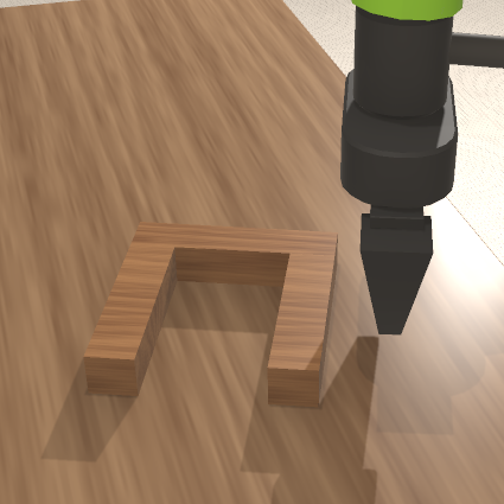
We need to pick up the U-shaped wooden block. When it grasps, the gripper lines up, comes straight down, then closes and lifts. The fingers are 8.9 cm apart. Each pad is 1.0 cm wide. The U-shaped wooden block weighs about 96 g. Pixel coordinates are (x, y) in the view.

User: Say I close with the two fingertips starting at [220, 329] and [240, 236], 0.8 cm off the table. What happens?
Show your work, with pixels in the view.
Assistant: Way in: clear.
The fingers overlap it by 1.4 cm from their tips.
Width at the pads: 2.3 cm
Once gripped, the pads press on it head-on.
Weight: about 96 g
Center of mass: [225, 295], 4.0 cm horizontally from the middle of where it's gripped
The pads can hold that.
Answer: It's held firmly, and lifts cleanly.
